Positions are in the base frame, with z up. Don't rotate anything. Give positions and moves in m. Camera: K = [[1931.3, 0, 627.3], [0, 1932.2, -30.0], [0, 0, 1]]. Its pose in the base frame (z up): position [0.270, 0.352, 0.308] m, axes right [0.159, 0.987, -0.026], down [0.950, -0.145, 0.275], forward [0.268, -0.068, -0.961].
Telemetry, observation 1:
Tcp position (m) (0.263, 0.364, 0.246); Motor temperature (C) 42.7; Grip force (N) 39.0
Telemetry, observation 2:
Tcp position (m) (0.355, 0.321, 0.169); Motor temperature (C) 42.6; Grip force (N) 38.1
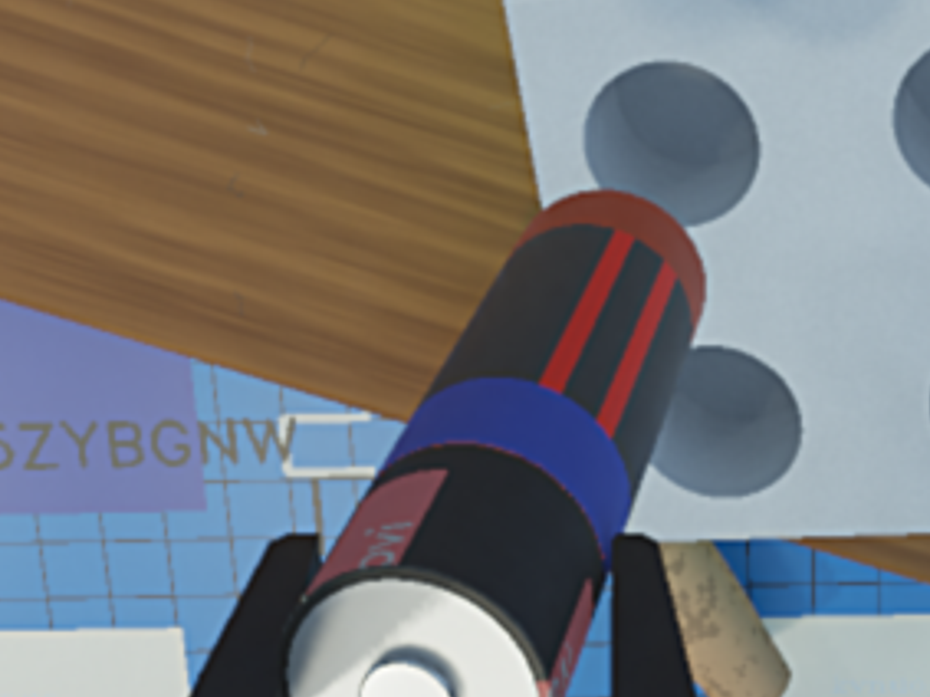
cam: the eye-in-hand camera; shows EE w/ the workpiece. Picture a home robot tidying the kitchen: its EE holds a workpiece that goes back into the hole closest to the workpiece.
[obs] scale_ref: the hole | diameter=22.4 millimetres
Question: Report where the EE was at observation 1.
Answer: (0.263, 0.364, 0.246)

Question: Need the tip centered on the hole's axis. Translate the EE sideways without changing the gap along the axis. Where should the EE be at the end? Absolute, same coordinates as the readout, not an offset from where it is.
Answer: (0.355, 0.321, 0.169)

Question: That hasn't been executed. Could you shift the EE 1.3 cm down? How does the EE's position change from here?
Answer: (0.000, 0.000, -0.013)
